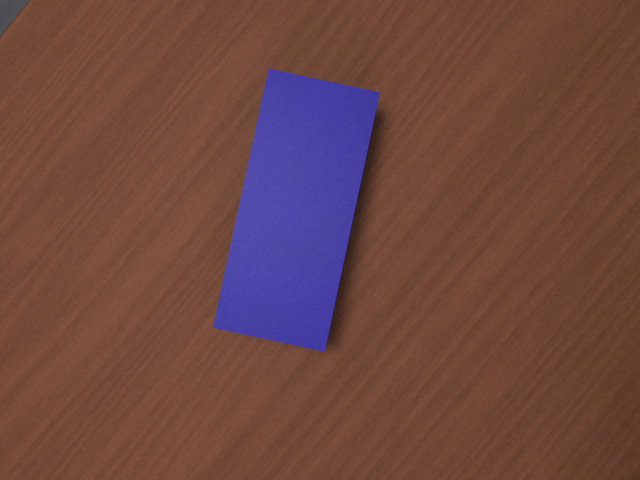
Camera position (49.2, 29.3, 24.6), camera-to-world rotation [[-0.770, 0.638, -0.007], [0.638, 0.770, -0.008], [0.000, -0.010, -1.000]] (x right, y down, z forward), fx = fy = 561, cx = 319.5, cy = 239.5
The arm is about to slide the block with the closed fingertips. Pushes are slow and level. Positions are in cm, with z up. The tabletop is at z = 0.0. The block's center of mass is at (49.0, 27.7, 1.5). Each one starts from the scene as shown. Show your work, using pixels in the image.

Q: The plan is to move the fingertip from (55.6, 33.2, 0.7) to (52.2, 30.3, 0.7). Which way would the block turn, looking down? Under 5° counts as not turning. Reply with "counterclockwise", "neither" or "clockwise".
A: Center of mass: (297, 212)
Path: (262, 413) to (280, 310)
Looking along the push, its line passes 0.1 cm left of the center of mass.
That leaves almost no lever to turn it.
Answer: neither

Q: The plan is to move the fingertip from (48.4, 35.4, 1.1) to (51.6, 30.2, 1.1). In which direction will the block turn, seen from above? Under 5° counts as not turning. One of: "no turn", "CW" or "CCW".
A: Center of mass: (297, 212)
Path: (426, 346) to (290, 299)
Looking along the push, its line passes 3.5 cm left of the center of mass.
Pushing on the left turns it clockwise.
Answer: CW

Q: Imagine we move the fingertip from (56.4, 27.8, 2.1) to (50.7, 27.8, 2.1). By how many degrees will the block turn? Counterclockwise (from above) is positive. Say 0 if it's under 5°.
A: Center of mass: (297, 212)
Path: (158, 331) to (266, 241)
Looking along the push, its line passes 0.2 cm right of the center of mass.
The fingertip meets that side 52° from head-on, so it slides along it, and the force ends up right of the center of mass.
That turns it counterclockwise.
Answer: 16

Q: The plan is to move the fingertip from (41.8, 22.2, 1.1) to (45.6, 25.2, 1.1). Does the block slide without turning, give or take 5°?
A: Center of mass: (297, 212)
Path: (347, 4) to (324, 114)
Looking along the push, its line passes 0.2 cm left of the center of mass.
That leaves almost no lever to turn it.
Answer: Yes
